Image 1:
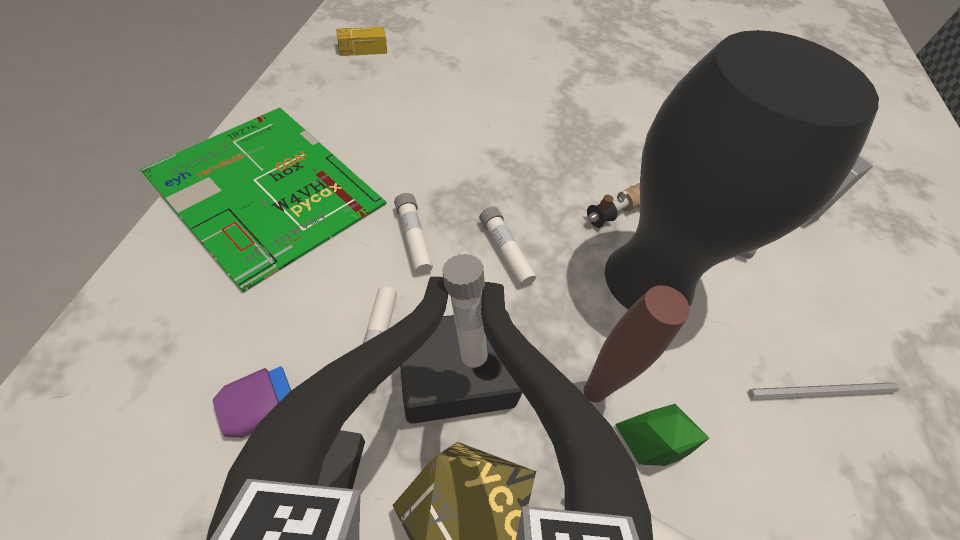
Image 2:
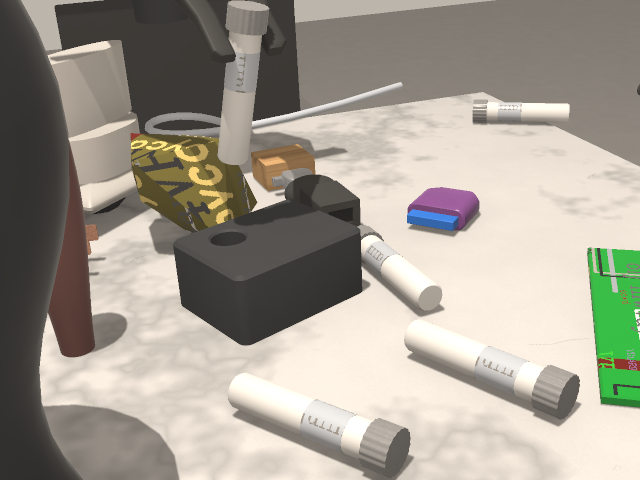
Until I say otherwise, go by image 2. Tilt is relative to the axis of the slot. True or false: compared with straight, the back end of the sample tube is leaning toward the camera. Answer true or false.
true
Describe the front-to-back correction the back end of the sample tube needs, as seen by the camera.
Leaning away from the camera
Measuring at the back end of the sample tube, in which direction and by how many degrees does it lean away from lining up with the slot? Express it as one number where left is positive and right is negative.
-11°
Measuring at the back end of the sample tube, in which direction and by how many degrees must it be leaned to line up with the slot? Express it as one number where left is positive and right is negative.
+11°
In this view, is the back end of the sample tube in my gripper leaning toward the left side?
No
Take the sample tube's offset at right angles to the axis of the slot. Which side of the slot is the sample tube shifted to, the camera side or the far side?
The far side, 8.9 mm.
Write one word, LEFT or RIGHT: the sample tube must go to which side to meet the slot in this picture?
LEFT
